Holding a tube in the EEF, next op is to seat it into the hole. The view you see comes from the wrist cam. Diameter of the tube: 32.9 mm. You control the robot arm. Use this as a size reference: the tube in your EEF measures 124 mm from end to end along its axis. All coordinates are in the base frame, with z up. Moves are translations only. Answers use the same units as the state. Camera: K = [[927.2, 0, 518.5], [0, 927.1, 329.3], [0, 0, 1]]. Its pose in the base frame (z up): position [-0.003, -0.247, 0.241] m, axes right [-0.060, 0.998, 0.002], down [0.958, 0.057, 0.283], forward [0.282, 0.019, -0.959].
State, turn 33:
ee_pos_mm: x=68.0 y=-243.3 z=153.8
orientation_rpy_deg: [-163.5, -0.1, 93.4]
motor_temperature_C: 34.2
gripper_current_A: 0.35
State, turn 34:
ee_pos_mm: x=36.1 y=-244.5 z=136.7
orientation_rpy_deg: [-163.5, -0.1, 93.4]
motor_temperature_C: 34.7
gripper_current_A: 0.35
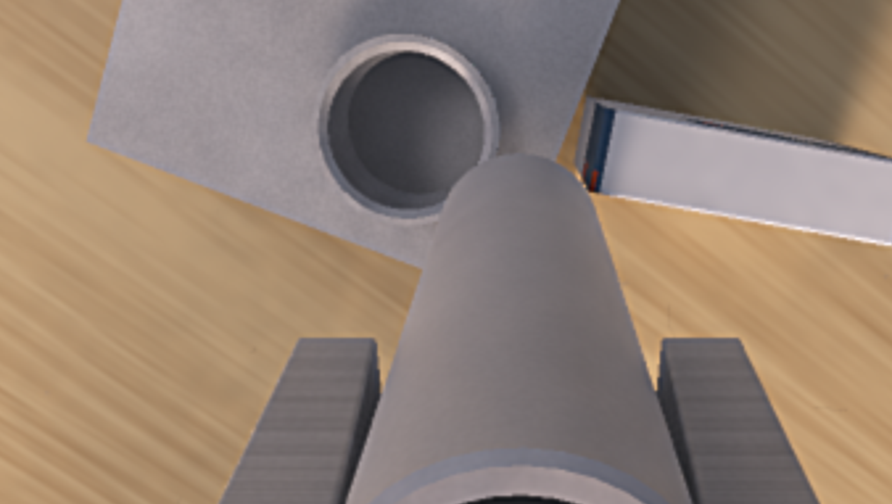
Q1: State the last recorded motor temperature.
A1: 34.7 C
